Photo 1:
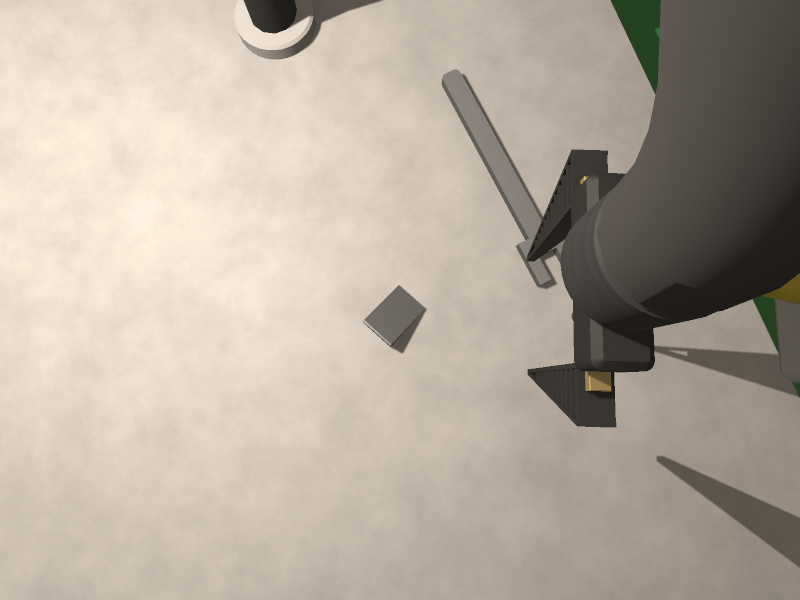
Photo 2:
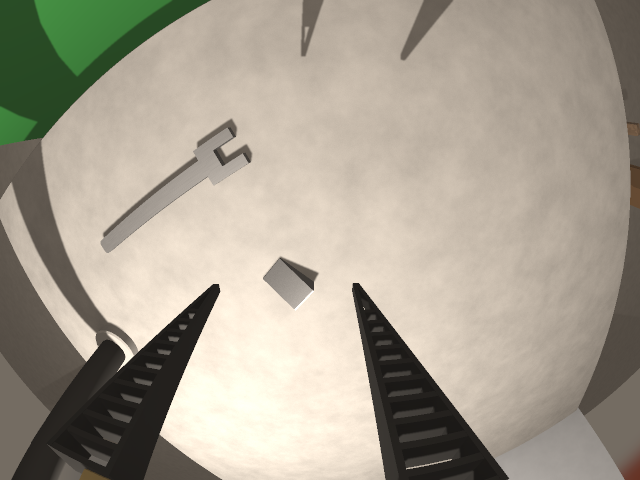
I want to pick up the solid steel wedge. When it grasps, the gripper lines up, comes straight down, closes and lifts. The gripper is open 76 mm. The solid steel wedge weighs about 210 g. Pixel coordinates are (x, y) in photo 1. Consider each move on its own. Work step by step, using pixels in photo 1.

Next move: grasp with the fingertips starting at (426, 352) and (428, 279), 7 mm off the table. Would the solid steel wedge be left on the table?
Way in: clear.
Between the pads: nothing. They close 5 mm short of it.
Answer: Yes

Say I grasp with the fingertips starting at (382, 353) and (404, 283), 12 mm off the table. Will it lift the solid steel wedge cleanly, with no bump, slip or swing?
Way in: clear.
The fingers overlap it by 11 mm from their tips.
They meet a corner or a slope.
That's too steep for friction to hold.
Answer: No.
